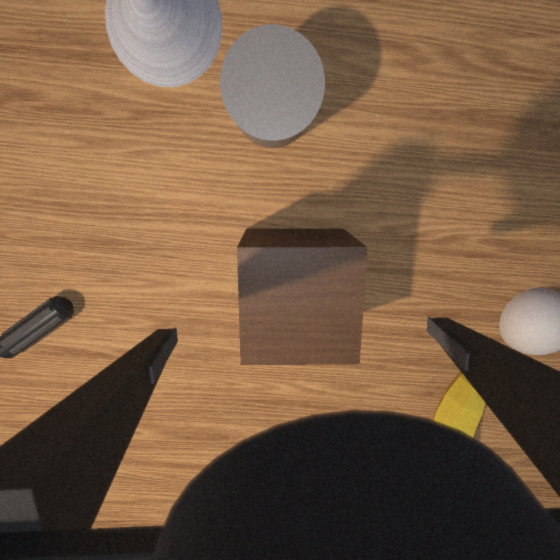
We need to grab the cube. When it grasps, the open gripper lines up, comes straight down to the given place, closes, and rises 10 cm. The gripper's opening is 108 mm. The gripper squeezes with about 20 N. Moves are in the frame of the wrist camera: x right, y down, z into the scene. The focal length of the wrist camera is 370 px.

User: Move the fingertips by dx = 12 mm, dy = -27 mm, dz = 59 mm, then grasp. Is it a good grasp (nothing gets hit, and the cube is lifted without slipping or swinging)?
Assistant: Yes.
